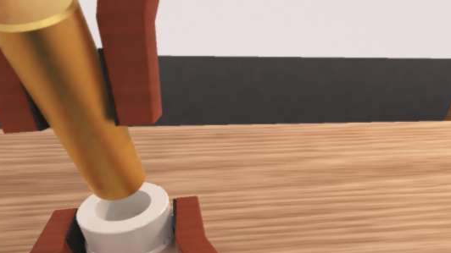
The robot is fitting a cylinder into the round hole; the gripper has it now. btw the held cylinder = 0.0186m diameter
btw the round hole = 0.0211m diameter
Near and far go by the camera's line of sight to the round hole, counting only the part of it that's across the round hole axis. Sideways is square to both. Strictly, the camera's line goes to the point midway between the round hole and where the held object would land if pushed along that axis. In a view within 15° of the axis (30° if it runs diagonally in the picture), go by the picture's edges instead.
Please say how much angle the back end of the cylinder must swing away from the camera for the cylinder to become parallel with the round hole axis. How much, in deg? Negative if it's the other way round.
17

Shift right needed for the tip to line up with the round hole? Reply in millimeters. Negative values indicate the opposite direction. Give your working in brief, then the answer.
Tip at (118, 180), round hole at (123, 204)
Gap along the axis ≈ 13.2 mm
Pushed straight in, it lands at (128, 211)
Its miss has a component of 3.0 px right
Scale that way ≈ 2.78 px/mm
Offset = 3.0 / 2.78 = 1.1 mm
So: -1.1

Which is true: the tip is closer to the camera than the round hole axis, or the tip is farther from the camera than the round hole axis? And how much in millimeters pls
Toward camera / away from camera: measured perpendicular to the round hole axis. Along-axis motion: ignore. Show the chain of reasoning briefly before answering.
Tip at (118, 180), round hole at (123, 204)
Gap along the axis ≈ 13.2 mm
Pushed straight in, it lands at (128, 211)
Its miss has a component of 8.4 px closer to the camera
Scale that way ≈ 1.44 px/mm
Offset = 8.4 / 1.44 = 5.8 mm
So: 5.8 mm closer

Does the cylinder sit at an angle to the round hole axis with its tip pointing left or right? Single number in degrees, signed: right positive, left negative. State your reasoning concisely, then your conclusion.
Tip at (118, 180)
50 mm back along its center line: (38, 21)
If it were straight, that would be at (61, 2)
The difference has a component of 27.4 px left
At about 4.8 px/mm, that's 27.4 / 4.8 = 5.7 mm
Its back end leans asin(5.7 / 50) = 7° that way, so its tip points right
So: 7
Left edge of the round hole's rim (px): (94, 211)
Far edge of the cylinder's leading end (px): (112, 164)
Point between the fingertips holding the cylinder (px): (89, 123)
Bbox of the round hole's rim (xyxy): [94, 189, 151, 221]
